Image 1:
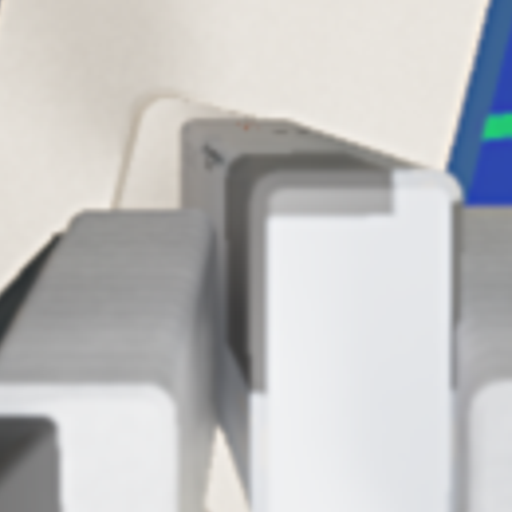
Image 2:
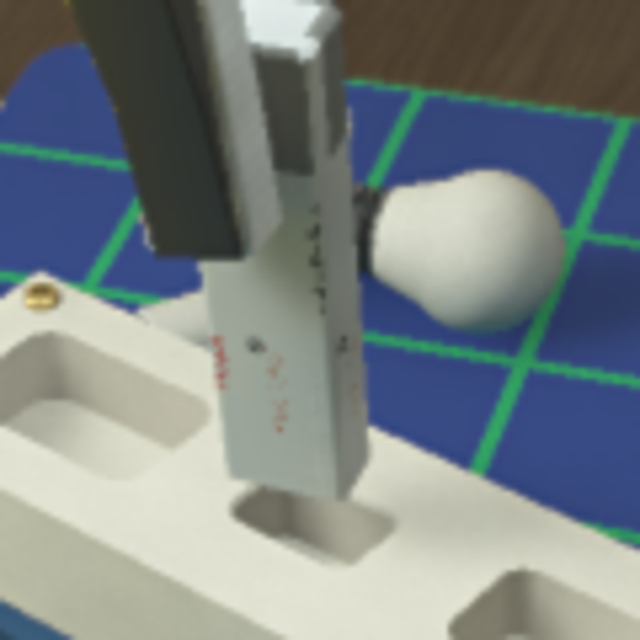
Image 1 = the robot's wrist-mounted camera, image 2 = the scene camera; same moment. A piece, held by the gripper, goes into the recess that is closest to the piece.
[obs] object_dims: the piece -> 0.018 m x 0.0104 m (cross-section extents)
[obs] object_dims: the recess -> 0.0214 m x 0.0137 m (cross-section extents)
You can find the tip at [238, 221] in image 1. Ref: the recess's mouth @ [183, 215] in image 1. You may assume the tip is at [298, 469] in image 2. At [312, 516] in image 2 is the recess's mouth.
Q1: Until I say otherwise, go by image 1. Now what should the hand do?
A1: Tilt the piece's tail end 6 degrees left and 3 degrees up in the image, pivoting on its tip. Twist it 15 degrees clockwise, as seen from its tail end. Shift the piece 5.3 mm left. Then slide it straight in.
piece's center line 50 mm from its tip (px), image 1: [307, 299]
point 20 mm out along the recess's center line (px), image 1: [171, 225]
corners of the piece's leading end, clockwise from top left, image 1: [187, 127], [288, 126], [288, 314], [188, 316]
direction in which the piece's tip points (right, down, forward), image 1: [-0.15, -0.05, 0.99]
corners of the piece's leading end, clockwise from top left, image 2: [257, 437], [366, 460], [341, 503], [231, 478]
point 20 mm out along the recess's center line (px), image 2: [315, 401]
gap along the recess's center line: 12.2 mm
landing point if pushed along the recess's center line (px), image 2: [297, 538]
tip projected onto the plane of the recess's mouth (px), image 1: [240, 216]
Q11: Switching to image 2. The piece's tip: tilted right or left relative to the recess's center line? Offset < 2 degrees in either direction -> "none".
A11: right
